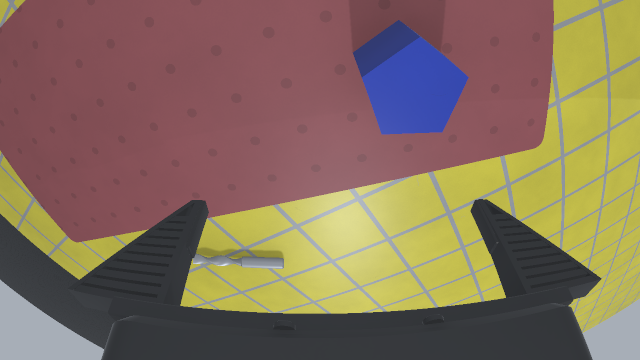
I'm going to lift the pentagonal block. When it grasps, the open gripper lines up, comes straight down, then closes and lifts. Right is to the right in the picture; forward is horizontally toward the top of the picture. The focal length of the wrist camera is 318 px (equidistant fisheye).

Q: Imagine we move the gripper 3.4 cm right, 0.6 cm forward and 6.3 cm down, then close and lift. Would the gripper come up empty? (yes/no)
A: no

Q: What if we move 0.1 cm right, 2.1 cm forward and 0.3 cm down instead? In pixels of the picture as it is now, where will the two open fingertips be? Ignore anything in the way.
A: (198, 153) and (488, 155)

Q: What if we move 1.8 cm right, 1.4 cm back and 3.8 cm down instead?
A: (270, 171) and (468, 172)

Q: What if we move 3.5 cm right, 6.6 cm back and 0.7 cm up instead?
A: (308, 312) and (489, 299)

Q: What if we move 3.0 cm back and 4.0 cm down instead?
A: (240, 195) and (428, 194)

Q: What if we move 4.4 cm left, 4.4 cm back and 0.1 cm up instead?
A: (148, 270) and (350, 279)

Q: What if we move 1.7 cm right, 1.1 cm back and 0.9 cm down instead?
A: (260, 211) and (491, 208)

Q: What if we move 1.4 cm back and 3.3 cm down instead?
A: (231, 178) and (439, 178)

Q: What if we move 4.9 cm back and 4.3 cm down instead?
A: (246, 217) and (420, 216)
